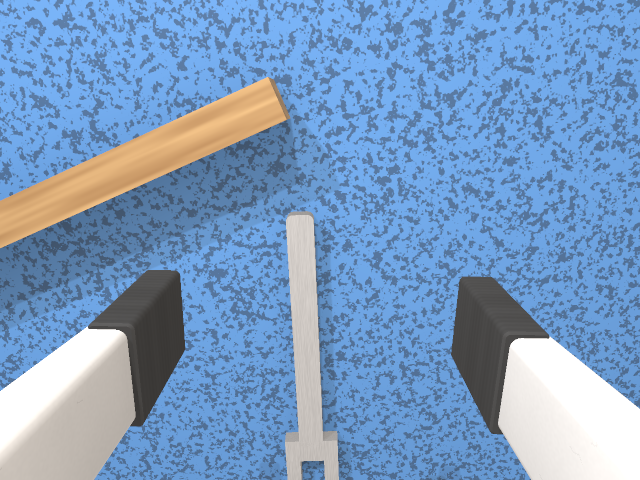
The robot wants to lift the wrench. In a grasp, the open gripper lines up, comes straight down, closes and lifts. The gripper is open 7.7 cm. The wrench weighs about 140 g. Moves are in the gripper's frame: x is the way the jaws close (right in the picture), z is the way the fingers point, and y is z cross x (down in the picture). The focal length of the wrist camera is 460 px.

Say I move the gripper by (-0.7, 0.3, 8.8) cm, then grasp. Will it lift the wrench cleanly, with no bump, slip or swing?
No

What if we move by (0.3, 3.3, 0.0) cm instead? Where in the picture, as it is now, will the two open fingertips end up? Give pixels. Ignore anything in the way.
(199, 410) and (452, 416)

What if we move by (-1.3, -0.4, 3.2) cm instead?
(171, 261) and (392, 266)

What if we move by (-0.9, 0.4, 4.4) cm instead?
(193, 271) and (396, 275)

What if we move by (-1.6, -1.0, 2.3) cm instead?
(153, 252) and (390, 257)
